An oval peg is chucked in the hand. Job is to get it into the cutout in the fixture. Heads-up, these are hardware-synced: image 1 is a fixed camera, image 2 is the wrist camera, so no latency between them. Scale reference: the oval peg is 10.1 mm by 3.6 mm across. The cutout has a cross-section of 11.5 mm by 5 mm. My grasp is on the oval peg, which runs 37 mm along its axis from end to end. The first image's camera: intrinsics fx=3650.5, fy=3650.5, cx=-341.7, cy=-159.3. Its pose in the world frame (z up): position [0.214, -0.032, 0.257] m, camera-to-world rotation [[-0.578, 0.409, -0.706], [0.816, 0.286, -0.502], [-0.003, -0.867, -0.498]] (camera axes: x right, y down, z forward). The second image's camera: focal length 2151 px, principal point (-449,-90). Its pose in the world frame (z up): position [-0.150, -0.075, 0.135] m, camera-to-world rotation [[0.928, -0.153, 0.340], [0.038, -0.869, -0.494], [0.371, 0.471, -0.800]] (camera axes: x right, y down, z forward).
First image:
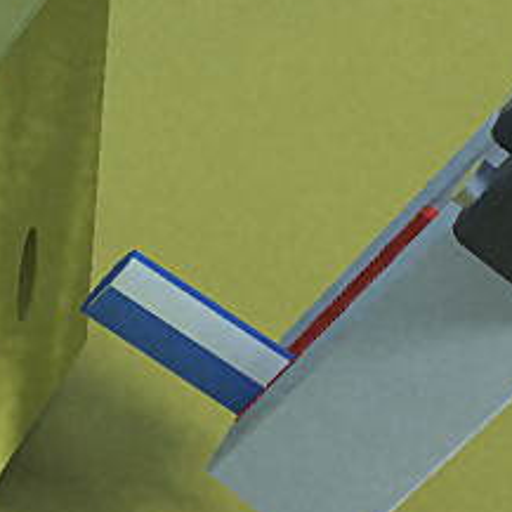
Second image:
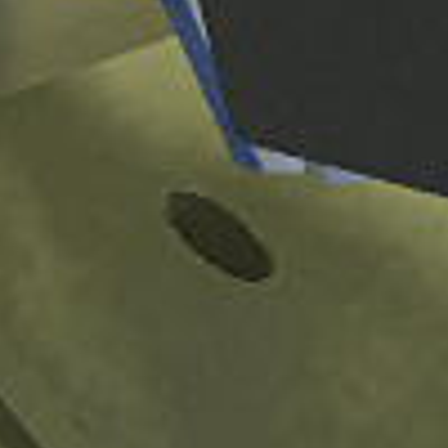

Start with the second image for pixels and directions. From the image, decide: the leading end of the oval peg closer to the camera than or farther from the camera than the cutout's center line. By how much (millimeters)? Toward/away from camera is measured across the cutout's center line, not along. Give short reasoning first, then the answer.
The second image: tip at (275,159), cutout at (216,232)
The first image: tip at (107,280), cutout at (28,275)
Let g be the gap along the axis, d the offset away from the second image's camera, and s the offset to the right in the second image
s ≈ 3.6 mm
In the second image it looks 5.7 mm out along the axis: 0.76 g + 0.66 d - 0.01 s = 5.7
In the first image it looks -1.7 mm across the axis (down is positive): 1.0 d - 0.04 s = -1.7
Solving: g = 8.9 mm, d = -1.6 mm
Answer: Closer, 1.6 mm
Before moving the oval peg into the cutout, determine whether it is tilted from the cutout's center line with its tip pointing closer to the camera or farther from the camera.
Closer
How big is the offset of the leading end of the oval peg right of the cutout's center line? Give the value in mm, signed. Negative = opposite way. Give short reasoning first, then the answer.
Tip at (275,159), cutout at (216,232)
Gap along the axis ≈ 9.0 mm
Pushed straight in, it lands at (265,253)
Its miss has a component of 50.7 px right
Scale that way ≈ 13.98 px/mm
Offset = 50.7 / 13.98 = 3.6 mm
Answer: 3.6
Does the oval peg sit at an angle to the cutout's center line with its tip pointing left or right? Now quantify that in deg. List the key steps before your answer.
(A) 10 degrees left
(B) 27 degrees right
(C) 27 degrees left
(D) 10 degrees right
Tip at (275,159)
10 mm back along its center line: (219,36)
If it were straight, that would be at (287,49)
The difference has a component of 68.4 px left
At about 14.8 px/mm, that's 68.4 / 14.8 = 4.6 mm
Its tail end leans asin(4.6 / 10) = 27° that way, so its tip points right
Answer: B
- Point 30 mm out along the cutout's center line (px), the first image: (312,358)
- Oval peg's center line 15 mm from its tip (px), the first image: (231,362)
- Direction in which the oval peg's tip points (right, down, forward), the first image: [-0.83, -0.55, -0.06]
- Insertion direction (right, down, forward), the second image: [0.10, 0.84, 0.54]
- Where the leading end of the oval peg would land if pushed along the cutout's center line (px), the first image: (23,256)
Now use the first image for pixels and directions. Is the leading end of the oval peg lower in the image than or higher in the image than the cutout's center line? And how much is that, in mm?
Higher, 1.8 mm
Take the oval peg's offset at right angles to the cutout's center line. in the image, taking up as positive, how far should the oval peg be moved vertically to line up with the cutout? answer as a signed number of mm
-1.8 mm
